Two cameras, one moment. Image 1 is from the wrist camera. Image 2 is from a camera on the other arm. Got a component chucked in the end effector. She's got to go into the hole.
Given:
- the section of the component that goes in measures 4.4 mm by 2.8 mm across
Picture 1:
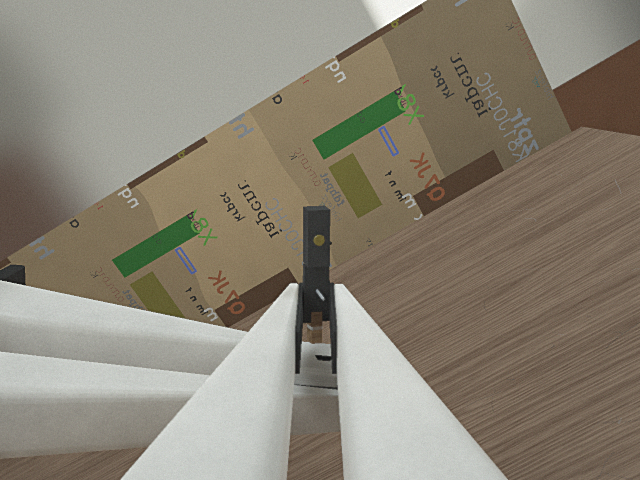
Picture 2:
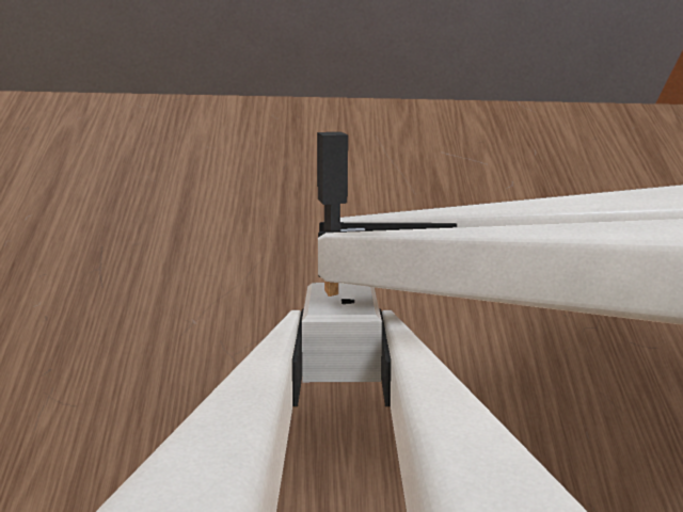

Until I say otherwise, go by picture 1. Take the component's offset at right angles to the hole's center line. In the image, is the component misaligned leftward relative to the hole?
Yes
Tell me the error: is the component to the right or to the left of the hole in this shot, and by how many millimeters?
To the left, 3 millimeters
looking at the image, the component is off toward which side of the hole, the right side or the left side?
the left side
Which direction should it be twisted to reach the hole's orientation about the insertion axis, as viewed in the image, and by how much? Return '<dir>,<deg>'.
clockwise,14
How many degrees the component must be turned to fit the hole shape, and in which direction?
14° clockwise
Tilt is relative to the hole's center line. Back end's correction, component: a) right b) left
a
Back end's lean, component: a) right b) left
b
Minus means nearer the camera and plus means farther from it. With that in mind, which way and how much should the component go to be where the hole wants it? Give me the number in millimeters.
-4 mm
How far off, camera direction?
4 mm too far from the camera.
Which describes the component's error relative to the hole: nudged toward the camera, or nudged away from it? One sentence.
It's nudged away from the camera.
